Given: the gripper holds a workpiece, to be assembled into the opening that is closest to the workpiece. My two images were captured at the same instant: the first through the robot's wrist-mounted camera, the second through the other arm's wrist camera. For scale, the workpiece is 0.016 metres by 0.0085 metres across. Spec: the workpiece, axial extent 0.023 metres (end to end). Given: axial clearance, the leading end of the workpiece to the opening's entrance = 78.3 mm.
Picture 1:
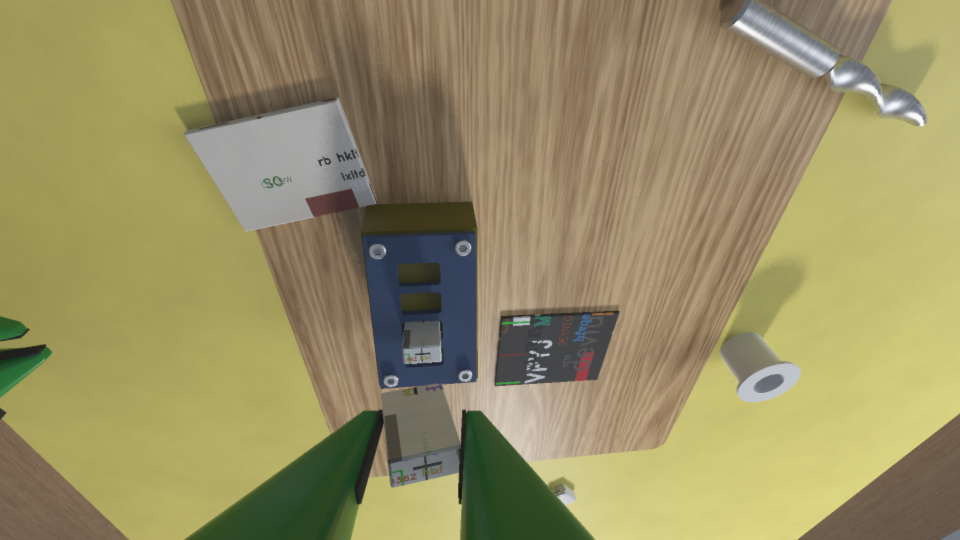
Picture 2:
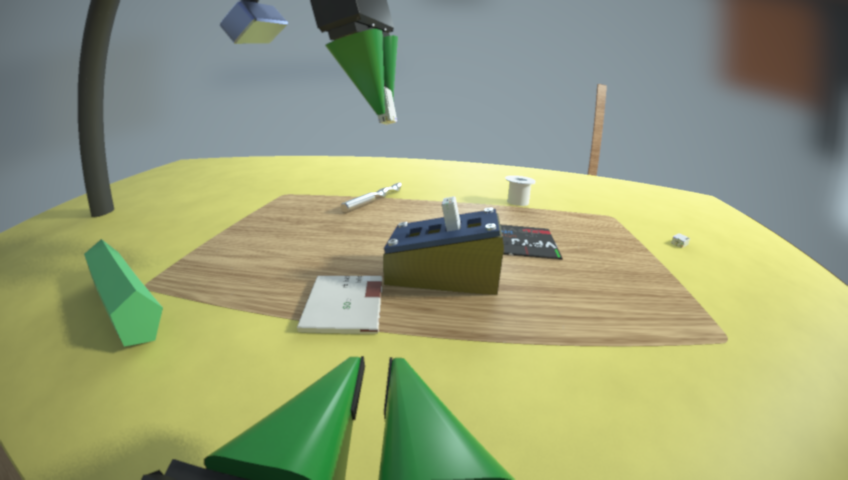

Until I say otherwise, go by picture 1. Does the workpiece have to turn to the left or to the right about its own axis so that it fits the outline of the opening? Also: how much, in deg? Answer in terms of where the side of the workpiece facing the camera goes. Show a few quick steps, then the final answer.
Across its leading end, its midline runs from (384, 404) to (440, 394)
Matched to the opening, that would run from (384, 404) to (440, 394)
So it's rolled about 0°
So: 0 deg
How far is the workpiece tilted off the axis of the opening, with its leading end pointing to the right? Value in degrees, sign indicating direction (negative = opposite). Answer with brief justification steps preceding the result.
Leading end at (412, 399)
20 mm back along its center line: (424, 457)
If it were straight, that would be at (410, 459)
The difference has a component of 14.1 px to the right
At about 4.5 px/mm, that's 14.1 / 4.5 = 3.1 mm
Its back end leans asin(3.1 / 20) = 9° that way, so its leading end points to the left
So: -9
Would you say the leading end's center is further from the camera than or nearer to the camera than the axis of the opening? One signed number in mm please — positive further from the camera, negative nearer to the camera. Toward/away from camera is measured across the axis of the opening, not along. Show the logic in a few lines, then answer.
Picture 1: leading end at (412, 399), opening at (419, 274)
Picture 2: leading end at (388, 122), opening at (413, 232)
Let g be the gap along the axis, d the offset away from picture 1's camera, and s the offset to the right in picture 1
s ≈ -0.2 mm
In picture 1 it looks 33.1 mm out along the axis: 0.41 g + 0.91 d = 33.1
In picture 2 it looks 74.0 mm out along the axis: 0.95 g - 0.11 d + 0.3 s = 74.0
Solving: g = 78.1 mm, d = 1.2 mm
So: 1.2
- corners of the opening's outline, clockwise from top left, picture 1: (396, 264), (439, 262), (440, 284), (398, 286)
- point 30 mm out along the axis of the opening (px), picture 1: (417, 308)
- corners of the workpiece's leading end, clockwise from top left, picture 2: (379, 123), (390, 120), (396, 122), (386, 124)
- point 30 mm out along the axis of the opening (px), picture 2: (404, 191)
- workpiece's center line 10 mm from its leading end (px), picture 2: (385, 108)
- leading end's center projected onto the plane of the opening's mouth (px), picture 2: (415, 232)
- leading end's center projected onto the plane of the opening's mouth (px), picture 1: (418, 276)
